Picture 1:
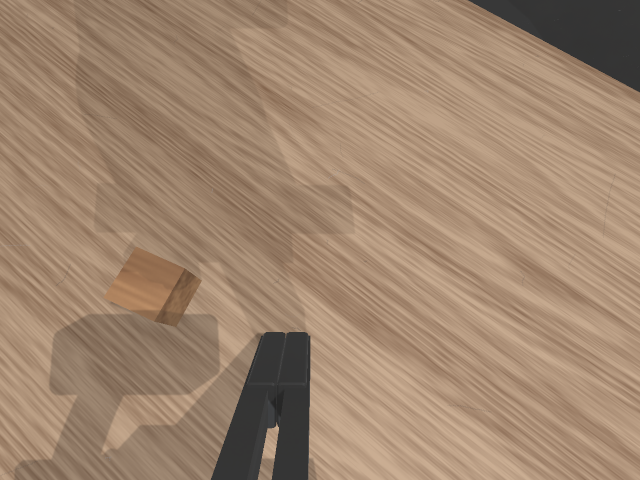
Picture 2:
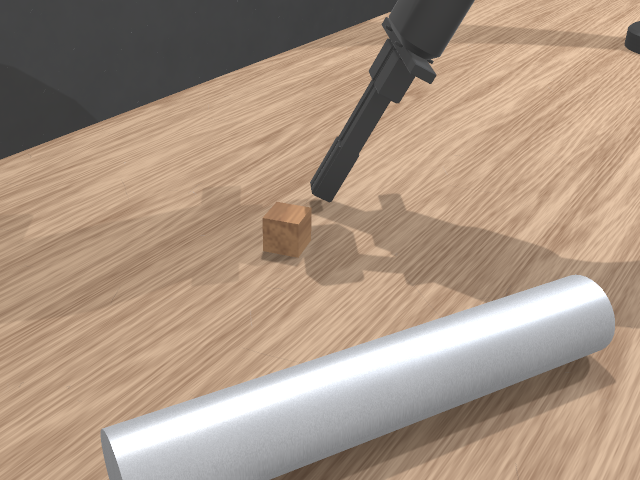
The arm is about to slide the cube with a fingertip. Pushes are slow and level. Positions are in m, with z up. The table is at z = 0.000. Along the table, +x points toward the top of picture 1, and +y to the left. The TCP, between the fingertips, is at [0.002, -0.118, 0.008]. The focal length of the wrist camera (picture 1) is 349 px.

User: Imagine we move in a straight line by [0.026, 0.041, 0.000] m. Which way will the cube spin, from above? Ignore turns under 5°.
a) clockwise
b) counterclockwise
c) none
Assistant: b
